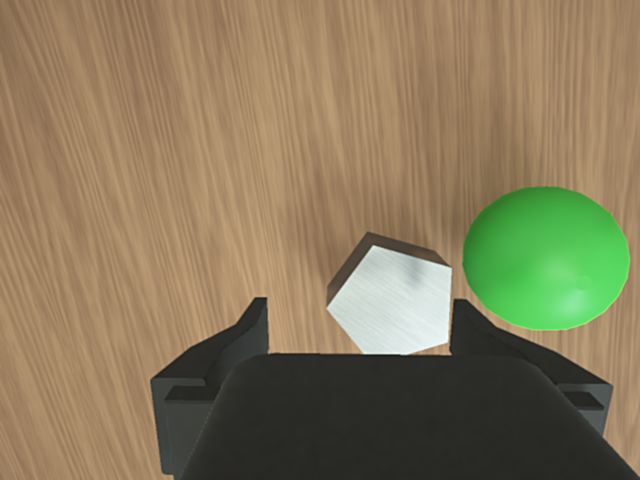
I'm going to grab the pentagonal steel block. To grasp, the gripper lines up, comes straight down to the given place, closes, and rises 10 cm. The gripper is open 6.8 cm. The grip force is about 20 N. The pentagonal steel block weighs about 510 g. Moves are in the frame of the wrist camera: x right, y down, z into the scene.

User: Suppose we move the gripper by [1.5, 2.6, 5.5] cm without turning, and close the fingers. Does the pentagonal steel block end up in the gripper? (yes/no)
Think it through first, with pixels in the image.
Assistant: Open fingertips: [311, 351] and [443, 352]
Their height above the table: 1.5 cm
Way in: clear.
The fingers overlap it by 1.3 cm from their tips.
They meet a corner or a slope.
That's too steep for friction to hold.
Answer: no

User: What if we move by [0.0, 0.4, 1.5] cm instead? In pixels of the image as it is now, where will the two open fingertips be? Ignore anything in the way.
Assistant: [273, 326] and [438, 327]

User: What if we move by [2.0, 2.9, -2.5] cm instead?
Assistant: [320, 434] and [544, 438]

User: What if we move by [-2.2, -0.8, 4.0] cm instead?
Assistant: [234, 289] and [376, 290]

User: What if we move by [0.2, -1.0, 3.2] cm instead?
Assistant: [282, 285] and [431, 286]

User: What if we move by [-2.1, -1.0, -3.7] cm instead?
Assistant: [176, 318] and [422, 320]

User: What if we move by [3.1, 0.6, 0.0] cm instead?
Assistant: [352, 338] and [535, 340]

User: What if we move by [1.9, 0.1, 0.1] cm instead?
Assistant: [318, 326] and [500, 328]

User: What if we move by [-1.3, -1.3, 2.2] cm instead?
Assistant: [244, 282] and [402, 283]
